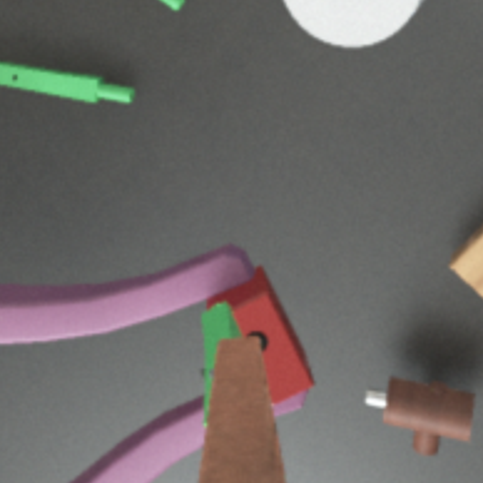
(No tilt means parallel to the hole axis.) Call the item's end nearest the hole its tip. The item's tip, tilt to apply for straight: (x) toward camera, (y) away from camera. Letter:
x
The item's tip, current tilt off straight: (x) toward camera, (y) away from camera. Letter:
y
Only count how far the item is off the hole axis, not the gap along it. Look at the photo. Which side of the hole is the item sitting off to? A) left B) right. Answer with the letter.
A
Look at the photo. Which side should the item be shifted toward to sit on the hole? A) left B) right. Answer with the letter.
B
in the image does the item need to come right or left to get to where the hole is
right
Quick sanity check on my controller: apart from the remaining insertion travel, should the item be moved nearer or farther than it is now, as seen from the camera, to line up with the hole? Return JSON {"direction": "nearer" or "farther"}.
{"direction": "farther"}
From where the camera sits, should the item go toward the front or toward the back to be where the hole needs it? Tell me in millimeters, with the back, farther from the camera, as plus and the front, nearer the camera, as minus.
+8.3 mm
